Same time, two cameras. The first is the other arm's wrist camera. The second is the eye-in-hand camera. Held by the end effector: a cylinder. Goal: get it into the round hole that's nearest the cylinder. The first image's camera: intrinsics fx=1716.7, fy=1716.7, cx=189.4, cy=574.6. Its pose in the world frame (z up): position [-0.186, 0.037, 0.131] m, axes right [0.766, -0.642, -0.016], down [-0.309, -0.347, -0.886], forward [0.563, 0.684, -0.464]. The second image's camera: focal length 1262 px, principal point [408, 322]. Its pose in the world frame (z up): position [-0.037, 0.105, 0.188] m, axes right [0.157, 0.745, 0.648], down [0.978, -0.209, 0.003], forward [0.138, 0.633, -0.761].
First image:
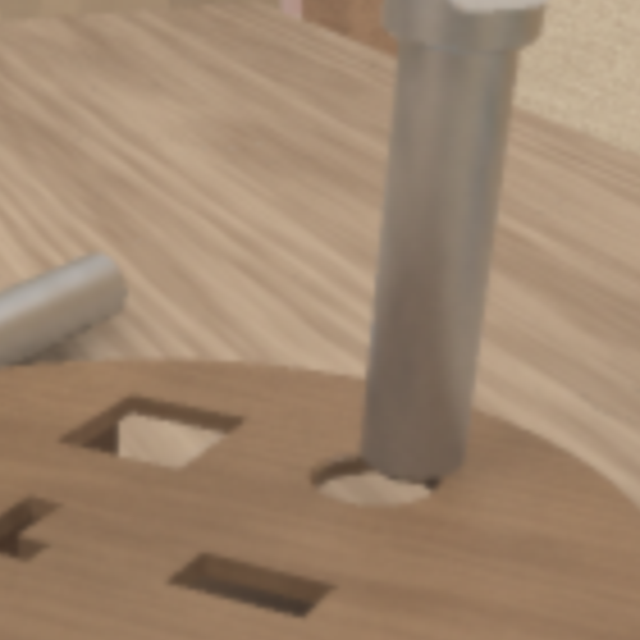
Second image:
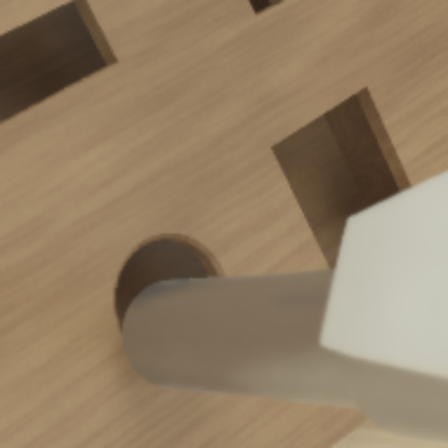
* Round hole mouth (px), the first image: [374, 477]
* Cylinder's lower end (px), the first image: [410, 463]
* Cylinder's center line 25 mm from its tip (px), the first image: [429, 304]
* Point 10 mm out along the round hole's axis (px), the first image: [377, 413]
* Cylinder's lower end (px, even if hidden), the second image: [168, 333]
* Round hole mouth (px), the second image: [173, 299]
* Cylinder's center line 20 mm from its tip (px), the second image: [231, 335]
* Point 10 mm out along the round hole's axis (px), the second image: [210, 298]
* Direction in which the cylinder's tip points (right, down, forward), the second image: [-0.57, 0.00, 0.82]
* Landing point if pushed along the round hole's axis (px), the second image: [162, 333]
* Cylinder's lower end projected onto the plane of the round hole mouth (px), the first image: [410, 474]
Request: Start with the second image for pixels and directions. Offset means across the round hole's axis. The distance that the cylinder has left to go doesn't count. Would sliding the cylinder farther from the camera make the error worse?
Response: No
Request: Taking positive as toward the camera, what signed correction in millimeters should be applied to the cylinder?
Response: -1.8 mm
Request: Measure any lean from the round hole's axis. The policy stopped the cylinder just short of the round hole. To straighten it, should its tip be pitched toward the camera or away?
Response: Its tip should be pitched toward the camera.
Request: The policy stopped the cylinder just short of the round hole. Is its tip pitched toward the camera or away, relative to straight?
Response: Its tip is pitched away from the camera.
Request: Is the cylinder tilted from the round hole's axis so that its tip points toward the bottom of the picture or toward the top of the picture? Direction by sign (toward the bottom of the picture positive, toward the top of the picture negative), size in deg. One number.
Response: 0
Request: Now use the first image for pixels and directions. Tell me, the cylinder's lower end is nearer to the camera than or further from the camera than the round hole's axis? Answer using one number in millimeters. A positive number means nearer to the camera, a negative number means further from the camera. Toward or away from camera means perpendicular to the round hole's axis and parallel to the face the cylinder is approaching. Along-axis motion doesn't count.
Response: -1.4
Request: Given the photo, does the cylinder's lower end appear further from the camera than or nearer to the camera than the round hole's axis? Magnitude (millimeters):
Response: Further, 1.4 mm
